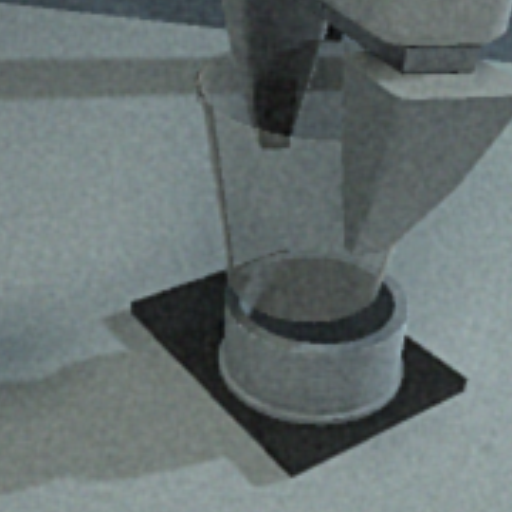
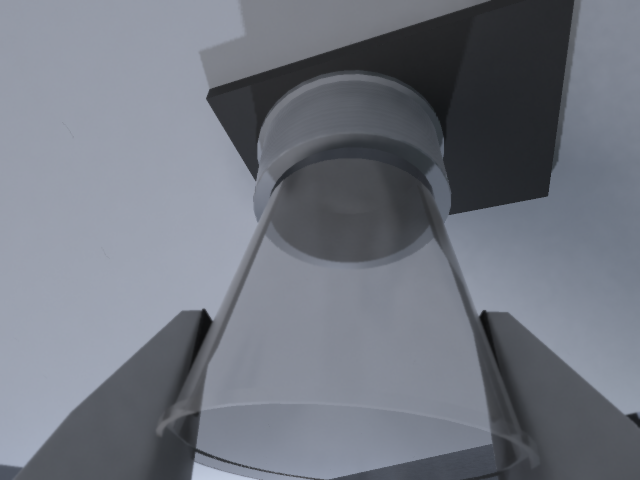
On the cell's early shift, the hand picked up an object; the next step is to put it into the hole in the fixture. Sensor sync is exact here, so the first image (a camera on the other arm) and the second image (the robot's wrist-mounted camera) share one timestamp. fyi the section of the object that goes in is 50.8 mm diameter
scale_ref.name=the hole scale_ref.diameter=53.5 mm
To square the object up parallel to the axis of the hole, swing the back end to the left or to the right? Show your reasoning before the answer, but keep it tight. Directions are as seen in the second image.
Leading end at (350, 225)
50 mm back along its center line: (343, 395)
If it were straight, that would be at (354, 396)
The difference has a component of 11.3 px to the left
At about 4.56 px/mm, that's 11.3 / 4.56 = 2.5 mm
Its back end leans asin(2.5 / 50) = 3° that way, so its leading end points to the right
Final answer: right
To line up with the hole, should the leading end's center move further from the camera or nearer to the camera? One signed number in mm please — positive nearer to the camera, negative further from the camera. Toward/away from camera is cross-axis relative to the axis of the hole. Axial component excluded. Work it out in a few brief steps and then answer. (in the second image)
The second image: leading end at (350, 225), hole at (350, 214)
The first image: leading end at (303, 274), hole at (316, 297)
Let g be the gap along the axis, d the offset away from the second image's camera, and s the offset to the right in the second image
s ≈ -0.1 mm
In the second image it looks 3.4 mm out along the axis: 0.73 g + 0.68 d = 3.4
In the first image it looks -5.2 mm across the axis (right is positive): 0.88 d - 0.47 s = -5.2
Solving: g = 10.2 mm, d = -6.0 mm
Final answer: -6.0
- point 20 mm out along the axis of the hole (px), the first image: (322, 246)
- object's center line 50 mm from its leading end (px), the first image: (319, 130)
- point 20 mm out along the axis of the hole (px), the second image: (351, 263)
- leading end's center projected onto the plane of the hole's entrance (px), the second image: (350, 201)
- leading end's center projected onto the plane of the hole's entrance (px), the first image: (300, 300)
